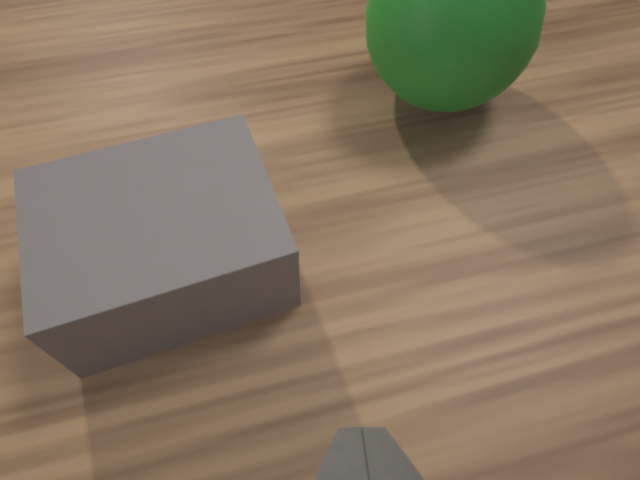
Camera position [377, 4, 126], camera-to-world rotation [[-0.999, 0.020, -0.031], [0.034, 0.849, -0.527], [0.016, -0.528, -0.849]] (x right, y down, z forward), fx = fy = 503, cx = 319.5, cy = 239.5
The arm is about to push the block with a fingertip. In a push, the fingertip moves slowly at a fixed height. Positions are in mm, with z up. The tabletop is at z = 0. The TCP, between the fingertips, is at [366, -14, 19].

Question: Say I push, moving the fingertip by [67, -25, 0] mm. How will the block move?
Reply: It slides, and turns clockwise by about 10° (seen from above).

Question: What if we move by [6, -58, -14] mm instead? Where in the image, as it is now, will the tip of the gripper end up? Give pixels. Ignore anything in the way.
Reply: [320, 235]

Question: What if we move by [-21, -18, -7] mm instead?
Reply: [440, 361]
